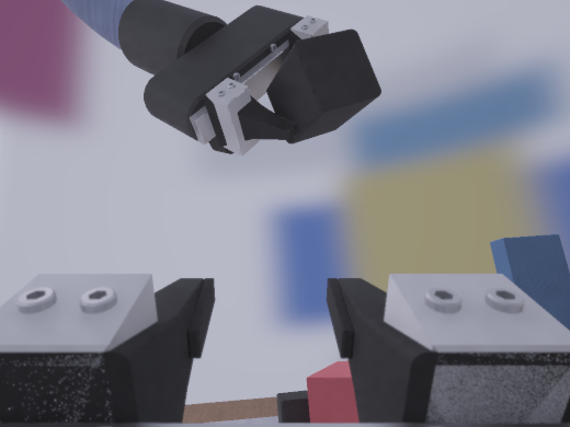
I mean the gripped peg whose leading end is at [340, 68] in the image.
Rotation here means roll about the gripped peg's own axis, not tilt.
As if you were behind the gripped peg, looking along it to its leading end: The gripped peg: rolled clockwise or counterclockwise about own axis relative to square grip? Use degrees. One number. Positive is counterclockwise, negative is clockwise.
24
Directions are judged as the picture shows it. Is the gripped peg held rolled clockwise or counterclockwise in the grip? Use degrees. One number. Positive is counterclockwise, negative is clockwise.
-24
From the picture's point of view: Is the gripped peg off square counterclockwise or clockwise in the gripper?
Clockwise
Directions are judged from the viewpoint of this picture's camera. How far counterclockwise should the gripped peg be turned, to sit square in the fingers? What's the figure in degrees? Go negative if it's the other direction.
24
